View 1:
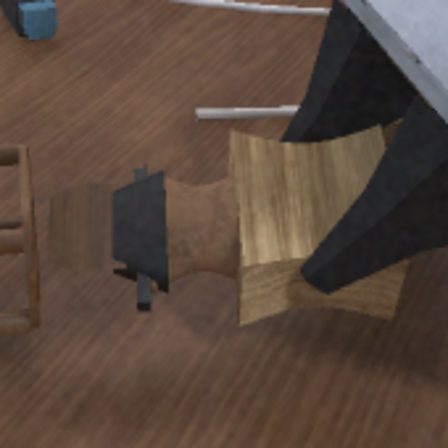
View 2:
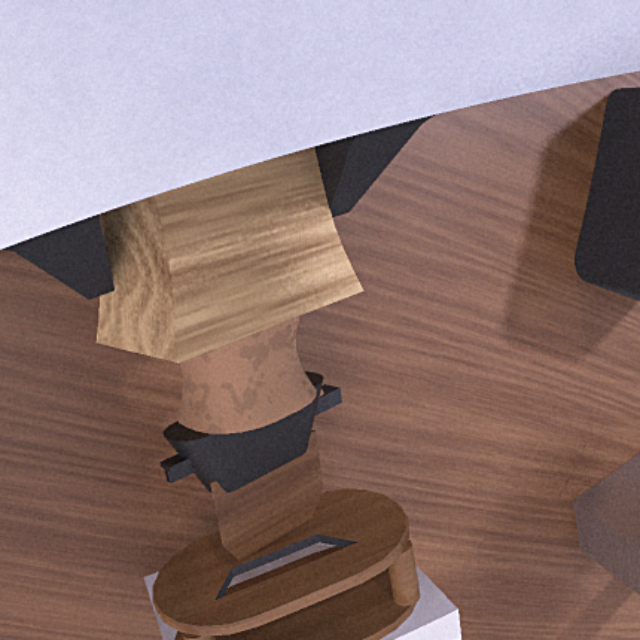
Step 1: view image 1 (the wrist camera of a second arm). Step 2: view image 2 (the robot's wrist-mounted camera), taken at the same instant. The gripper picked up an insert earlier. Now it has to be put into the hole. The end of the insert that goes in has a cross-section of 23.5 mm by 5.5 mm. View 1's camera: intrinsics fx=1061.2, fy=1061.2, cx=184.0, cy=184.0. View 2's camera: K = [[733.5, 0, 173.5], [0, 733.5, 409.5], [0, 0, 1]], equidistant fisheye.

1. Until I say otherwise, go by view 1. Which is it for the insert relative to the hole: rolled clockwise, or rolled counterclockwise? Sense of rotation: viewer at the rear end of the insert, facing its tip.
Counterclockwise

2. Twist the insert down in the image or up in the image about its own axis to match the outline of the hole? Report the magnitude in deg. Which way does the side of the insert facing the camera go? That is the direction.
Up, 23°

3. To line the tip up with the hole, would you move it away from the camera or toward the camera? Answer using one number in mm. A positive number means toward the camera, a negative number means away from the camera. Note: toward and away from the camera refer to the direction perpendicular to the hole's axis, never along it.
+2.2

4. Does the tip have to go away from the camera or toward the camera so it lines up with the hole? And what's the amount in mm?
Toward, 2.2 mm

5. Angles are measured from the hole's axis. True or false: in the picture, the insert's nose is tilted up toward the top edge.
True

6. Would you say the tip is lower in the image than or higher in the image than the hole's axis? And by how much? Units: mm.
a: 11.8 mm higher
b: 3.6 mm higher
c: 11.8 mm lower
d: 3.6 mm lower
d

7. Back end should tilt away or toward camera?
away

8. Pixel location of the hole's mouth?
[33, 219]

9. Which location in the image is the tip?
[49, 234]

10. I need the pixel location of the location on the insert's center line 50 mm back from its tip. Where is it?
[275, 225]

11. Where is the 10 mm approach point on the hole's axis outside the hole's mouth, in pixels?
[79, 215]

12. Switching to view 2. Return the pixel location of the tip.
[269, 535]

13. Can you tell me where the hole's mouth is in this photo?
[281, 561]

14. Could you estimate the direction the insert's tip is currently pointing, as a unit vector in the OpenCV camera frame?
[0.20, 0.92, 0.35]

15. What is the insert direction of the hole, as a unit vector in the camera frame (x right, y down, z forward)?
[0.30, 0.89, 0.35]

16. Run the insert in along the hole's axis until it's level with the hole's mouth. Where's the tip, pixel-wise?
[273, 550]

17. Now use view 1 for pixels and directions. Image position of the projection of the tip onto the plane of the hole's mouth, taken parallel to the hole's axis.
[35, 235]
